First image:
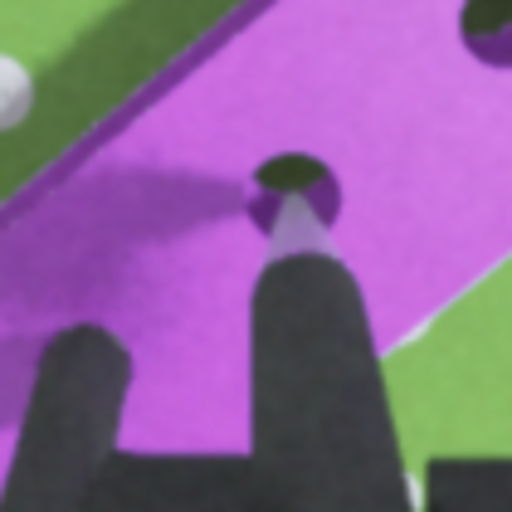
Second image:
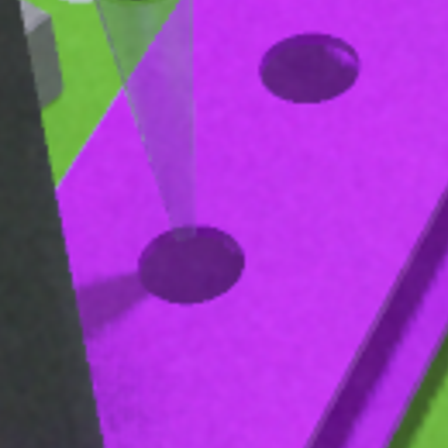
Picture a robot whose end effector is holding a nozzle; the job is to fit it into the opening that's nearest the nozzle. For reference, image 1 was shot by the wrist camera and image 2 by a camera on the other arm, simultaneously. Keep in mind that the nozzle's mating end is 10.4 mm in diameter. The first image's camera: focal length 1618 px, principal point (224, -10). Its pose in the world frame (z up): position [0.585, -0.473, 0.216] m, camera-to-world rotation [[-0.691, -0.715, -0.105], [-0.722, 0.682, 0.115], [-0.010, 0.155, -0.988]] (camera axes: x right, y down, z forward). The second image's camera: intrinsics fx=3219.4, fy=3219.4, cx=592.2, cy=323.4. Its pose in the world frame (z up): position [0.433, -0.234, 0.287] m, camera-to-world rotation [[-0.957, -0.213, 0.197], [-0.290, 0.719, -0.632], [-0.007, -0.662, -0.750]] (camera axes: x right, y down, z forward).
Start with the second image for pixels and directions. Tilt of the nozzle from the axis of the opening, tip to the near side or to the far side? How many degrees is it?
near side, 2°
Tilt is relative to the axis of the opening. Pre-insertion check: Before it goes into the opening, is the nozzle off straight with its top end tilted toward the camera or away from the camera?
Its top end is tilted 2° away from the camera.
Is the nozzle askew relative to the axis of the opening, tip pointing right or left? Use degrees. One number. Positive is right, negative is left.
1
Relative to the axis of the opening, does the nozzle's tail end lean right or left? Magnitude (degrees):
left, 1°
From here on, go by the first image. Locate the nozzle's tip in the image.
(294, 202)
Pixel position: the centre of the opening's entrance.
(293, 198)
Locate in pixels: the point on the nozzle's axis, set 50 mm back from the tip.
(313, 357)
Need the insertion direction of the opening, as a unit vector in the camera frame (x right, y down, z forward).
[0.01, -0.16, 0.99]
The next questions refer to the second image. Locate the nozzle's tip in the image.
(184, 234)
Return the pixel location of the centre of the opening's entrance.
(191, 264)
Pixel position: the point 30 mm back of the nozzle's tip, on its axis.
(148, 19)
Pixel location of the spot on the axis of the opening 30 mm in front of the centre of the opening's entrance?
(160, 59)
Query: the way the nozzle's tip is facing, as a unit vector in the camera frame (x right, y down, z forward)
[0.03, 0.68, 0.73]
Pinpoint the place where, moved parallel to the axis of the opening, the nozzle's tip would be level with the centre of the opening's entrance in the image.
(188, 259)
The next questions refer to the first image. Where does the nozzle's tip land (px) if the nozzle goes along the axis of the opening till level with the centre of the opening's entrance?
(293, 192)
